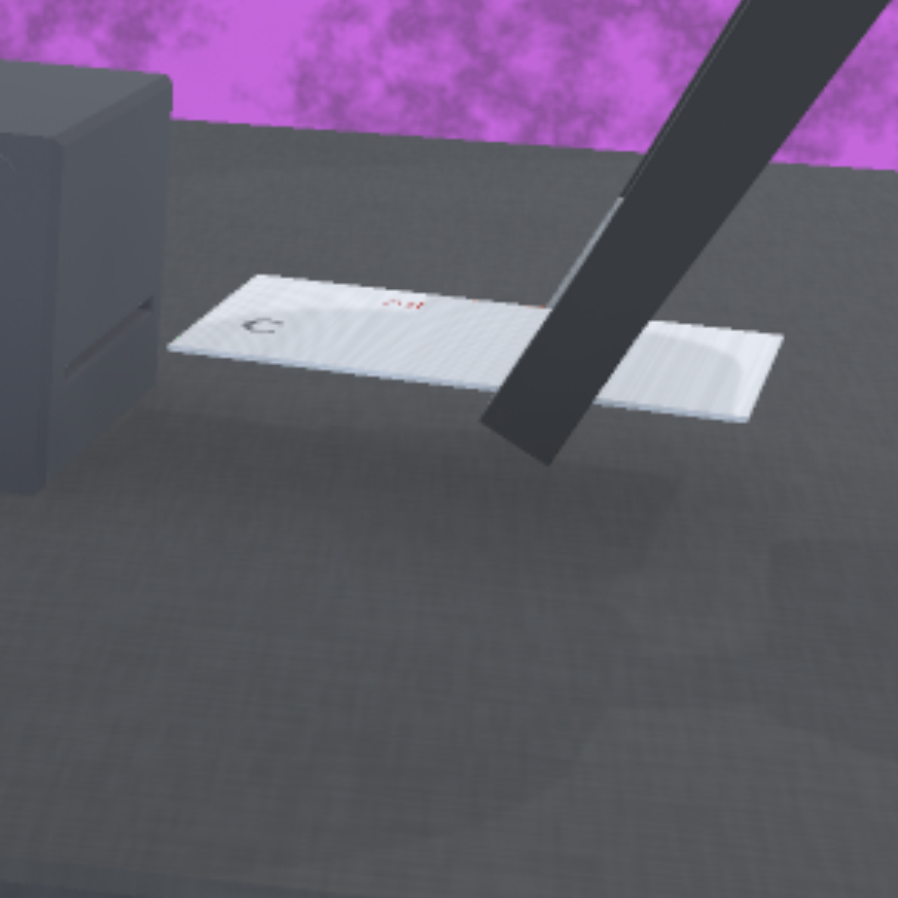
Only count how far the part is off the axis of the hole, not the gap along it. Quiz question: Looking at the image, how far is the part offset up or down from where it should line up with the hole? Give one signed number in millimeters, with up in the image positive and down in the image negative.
+6.3 mm

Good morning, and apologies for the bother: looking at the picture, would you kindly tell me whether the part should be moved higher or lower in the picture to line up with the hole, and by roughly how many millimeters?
Lower, by 6.3 mm

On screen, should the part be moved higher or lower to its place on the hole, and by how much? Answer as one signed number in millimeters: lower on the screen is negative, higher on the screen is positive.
-6.3 mm

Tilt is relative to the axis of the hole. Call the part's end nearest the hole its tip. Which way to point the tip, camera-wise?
Toward the camera.

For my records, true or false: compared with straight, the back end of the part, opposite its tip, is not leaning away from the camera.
True
